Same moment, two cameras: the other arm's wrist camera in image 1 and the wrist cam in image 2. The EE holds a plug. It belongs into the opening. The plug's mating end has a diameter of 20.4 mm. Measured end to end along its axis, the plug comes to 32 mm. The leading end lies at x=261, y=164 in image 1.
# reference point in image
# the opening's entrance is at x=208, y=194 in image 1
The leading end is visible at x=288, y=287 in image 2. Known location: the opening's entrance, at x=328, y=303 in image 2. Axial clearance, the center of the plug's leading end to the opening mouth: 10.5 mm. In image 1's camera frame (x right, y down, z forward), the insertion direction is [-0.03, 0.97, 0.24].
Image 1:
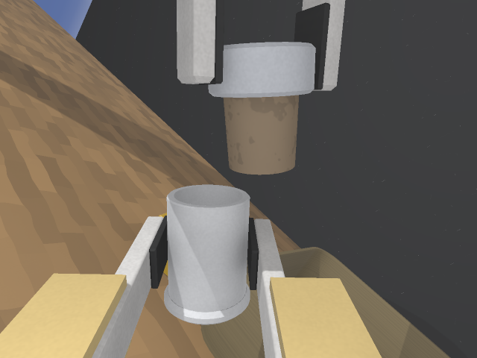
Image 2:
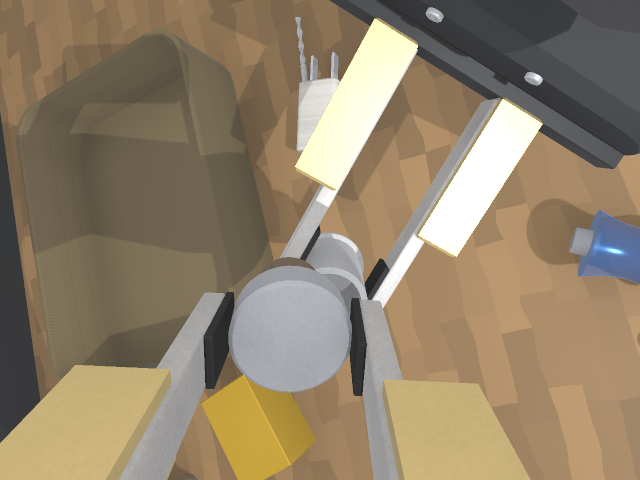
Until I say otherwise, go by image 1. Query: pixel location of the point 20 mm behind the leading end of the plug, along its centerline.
x=260, y=95

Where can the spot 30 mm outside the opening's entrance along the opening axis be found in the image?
x=210, y=94

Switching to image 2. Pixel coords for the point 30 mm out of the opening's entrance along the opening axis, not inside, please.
x=329, y=353

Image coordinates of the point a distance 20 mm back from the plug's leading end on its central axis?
x=290, y=317

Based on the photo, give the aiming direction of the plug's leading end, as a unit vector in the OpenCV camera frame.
[-0.09, -0.27, 0.96]

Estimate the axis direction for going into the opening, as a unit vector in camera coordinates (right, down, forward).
[0.01, -0.30, 0.95]

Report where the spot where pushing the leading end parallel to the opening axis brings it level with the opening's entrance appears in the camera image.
x=291, y=274

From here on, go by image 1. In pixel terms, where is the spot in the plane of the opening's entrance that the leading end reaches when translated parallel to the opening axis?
x=260, y=198

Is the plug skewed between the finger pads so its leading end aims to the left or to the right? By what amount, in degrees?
6° right

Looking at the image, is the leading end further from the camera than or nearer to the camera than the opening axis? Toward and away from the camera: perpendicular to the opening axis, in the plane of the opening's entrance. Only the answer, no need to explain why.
Nearer

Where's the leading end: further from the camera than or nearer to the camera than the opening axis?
Nearer

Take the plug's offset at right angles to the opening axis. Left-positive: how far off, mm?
-15.7 mm

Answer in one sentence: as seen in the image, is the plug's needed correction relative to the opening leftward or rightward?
Its needed correction is leftward.
